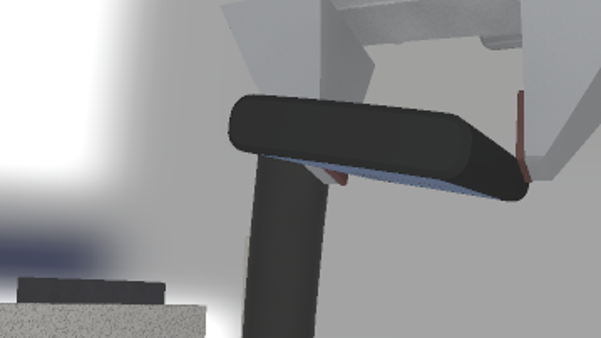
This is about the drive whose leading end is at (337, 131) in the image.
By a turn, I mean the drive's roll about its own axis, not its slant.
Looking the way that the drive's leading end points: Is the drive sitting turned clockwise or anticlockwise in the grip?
Anticlockwise
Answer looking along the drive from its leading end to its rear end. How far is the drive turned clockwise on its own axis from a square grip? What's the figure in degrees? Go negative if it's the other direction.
+9.5
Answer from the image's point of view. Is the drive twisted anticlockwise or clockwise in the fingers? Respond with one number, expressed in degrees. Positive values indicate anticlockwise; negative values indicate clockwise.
-9.5
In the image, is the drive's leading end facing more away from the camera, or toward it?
Toward
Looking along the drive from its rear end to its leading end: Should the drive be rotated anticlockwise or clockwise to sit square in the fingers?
Clockwise
